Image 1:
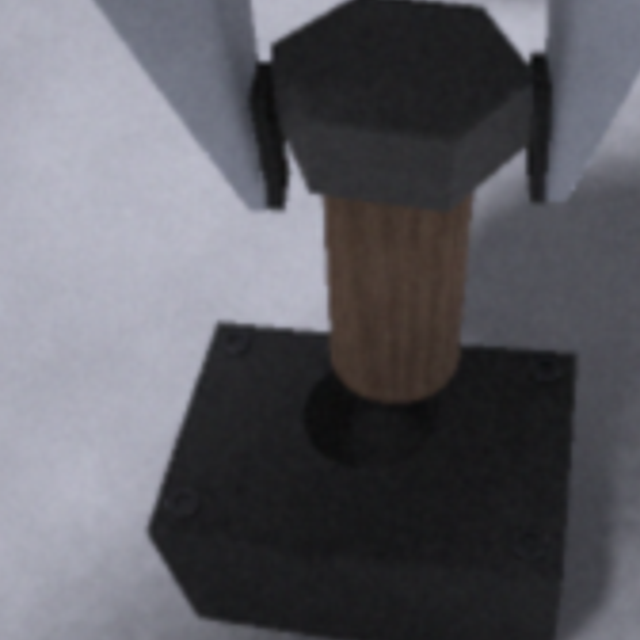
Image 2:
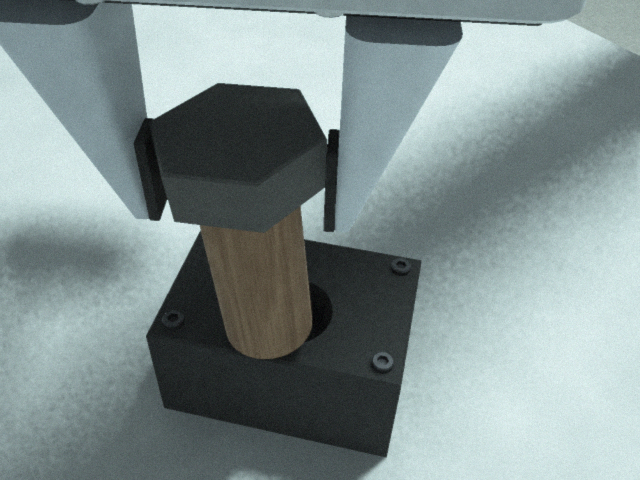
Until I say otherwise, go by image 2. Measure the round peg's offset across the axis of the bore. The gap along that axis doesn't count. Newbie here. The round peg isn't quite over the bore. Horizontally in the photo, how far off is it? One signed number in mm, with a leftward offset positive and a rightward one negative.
+5.4 mm

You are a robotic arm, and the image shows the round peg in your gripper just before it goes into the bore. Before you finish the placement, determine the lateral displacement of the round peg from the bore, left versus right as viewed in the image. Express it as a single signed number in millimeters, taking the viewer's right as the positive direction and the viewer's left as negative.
-5.4 mm

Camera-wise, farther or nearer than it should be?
Nearer

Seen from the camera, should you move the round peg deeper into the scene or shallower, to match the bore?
Deeper

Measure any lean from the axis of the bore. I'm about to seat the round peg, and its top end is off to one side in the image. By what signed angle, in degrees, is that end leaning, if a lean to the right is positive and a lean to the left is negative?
-5°
